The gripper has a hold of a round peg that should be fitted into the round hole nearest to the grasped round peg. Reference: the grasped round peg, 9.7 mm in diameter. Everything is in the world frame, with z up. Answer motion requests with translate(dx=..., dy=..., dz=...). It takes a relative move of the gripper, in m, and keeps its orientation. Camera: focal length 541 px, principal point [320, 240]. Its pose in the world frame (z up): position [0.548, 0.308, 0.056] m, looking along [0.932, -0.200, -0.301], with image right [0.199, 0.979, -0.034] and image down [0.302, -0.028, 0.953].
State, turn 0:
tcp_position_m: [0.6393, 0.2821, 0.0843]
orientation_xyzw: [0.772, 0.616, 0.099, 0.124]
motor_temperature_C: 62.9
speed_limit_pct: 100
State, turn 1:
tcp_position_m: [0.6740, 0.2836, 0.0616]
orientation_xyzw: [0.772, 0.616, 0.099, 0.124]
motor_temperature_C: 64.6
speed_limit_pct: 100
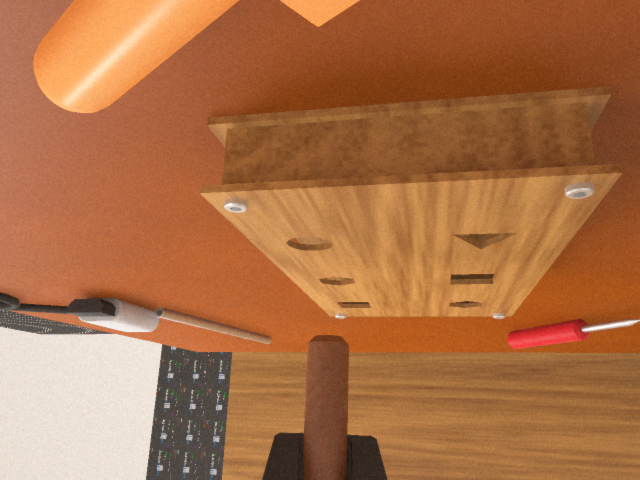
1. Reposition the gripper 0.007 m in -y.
translate(dx=0.0000, dy=-0.0070, dz=0.0000)
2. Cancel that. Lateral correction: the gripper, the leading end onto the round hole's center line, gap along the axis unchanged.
translate(dx=0.0002, dy=-0.0054, dz=0.0000)
